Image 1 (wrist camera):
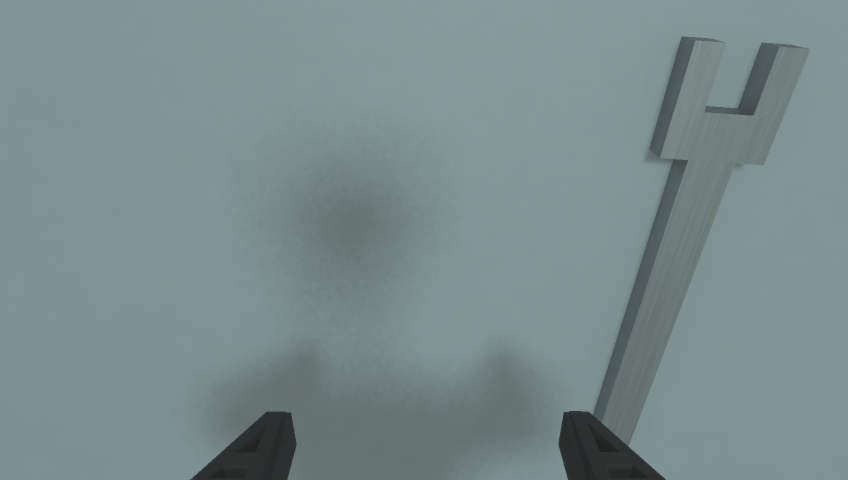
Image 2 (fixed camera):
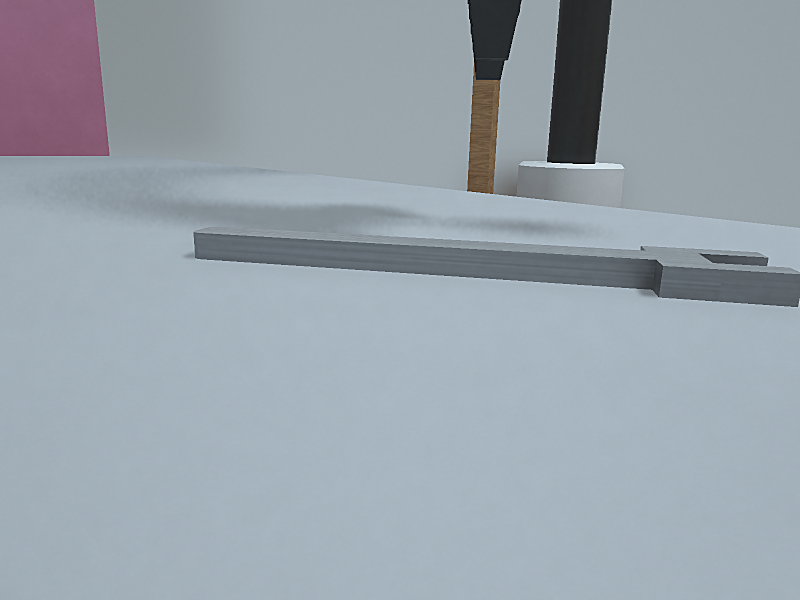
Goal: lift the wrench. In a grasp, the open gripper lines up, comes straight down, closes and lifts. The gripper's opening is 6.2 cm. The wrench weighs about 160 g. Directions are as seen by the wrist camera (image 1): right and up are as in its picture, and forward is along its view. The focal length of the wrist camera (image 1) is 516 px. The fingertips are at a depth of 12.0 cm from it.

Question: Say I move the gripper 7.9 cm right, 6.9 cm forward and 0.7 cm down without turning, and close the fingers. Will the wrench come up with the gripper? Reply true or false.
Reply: true

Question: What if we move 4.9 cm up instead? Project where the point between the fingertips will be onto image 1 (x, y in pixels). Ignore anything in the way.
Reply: (427, 218)

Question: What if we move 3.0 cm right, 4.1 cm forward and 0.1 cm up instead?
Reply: (523, 376)

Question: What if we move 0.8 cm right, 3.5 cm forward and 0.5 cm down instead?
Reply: (452, 401)
